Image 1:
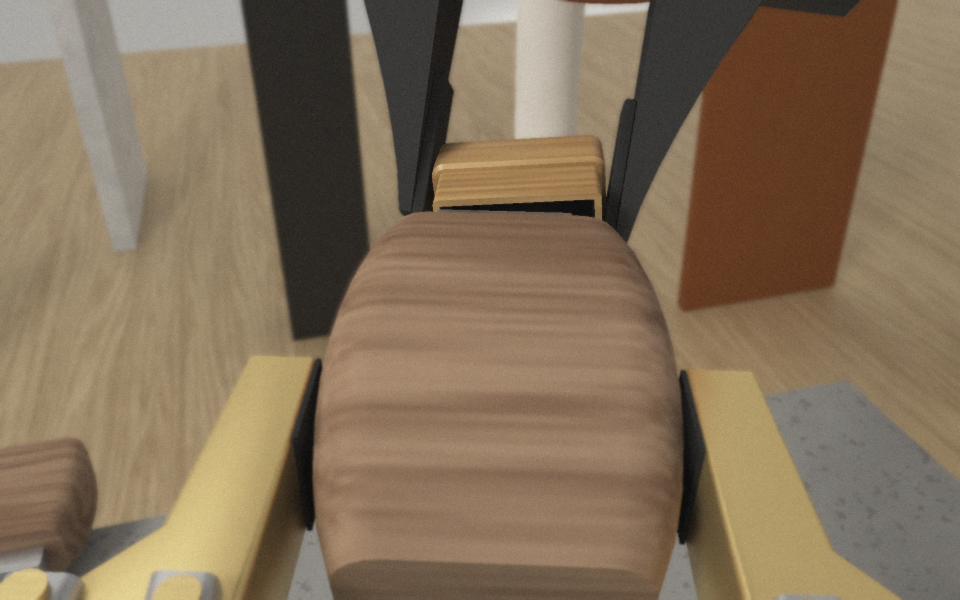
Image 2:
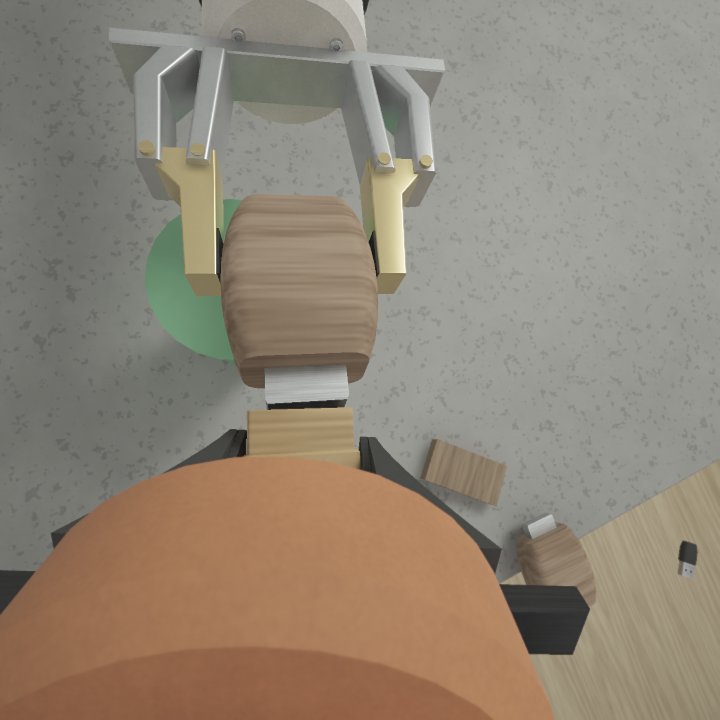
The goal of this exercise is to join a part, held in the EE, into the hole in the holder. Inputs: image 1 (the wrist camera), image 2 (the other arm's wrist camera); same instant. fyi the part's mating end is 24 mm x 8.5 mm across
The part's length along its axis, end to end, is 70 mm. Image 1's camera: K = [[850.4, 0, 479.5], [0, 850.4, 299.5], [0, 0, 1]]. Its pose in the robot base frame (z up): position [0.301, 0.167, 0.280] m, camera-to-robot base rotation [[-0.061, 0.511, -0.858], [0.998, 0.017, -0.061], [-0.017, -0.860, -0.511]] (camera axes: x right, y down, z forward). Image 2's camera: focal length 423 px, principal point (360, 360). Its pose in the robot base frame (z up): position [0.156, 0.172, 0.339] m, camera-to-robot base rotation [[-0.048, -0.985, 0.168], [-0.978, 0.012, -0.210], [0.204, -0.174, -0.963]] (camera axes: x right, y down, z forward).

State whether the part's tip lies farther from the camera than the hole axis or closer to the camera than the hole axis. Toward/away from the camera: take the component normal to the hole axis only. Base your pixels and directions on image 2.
closer

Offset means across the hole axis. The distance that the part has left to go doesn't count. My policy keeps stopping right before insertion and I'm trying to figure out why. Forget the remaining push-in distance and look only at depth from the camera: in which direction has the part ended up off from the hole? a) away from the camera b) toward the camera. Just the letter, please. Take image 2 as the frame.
b

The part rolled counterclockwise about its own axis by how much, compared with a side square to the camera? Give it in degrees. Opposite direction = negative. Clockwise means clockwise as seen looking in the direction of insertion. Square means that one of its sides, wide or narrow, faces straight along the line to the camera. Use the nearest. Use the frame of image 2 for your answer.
4

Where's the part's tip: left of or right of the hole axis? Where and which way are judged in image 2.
right

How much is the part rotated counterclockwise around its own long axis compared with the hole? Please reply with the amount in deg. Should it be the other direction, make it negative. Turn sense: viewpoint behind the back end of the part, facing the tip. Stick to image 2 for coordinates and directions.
-6

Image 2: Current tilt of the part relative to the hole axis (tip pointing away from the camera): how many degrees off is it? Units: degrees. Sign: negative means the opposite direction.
-13

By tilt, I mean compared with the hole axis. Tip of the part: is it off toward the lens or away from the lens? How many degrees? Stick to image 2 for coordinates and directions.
Toward the lens, 13°

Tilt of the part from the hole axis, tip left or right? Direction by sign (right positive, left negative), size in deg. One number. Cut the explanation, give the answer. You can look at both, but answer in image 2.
2

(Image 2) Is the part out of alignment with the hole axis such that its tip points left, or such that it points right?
right
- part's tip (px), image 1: (503, 228)
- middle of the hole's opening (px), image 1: (518, 232)
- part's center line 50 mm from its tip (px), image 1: (496, 468)
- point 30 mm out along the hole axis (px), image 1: (513, 326)
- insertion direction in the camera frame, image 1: [0.06, -0.53, 0.84]
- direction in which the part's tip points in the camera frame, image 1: [0.04, -0.71, 0.70]
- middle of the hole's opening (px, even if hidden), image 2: (298, 411)
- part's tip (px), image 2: (307, 405)
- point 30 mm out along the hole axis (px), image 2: (296, 314)
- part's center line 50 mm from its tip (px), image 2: (298, 267)
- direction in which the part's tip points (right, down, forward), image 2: [0.11, 0.91, -0.40]
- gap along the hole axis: 1.3 mm
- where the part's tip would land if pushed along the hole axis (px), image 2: (307, 410)
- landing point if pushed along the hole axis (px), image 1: (504, 225)

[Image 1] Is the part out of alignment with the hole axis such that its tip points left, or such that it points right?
left
